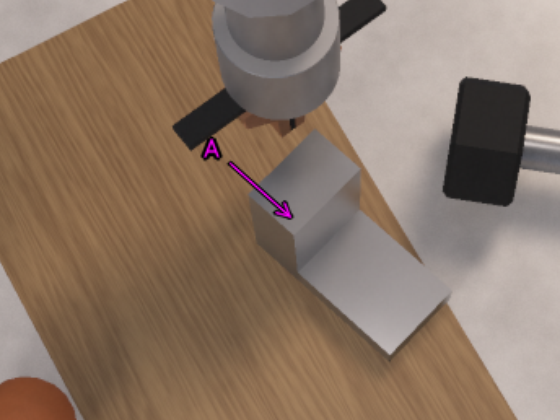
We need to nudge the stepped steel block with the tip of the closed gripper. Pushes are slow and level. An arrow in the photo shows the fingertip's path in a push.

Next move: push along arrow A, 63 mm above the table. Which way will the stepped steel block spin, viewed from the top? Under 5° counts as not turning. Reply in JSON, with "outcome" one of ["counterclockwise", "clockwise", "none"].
{"outcome": "counterclockwise"}
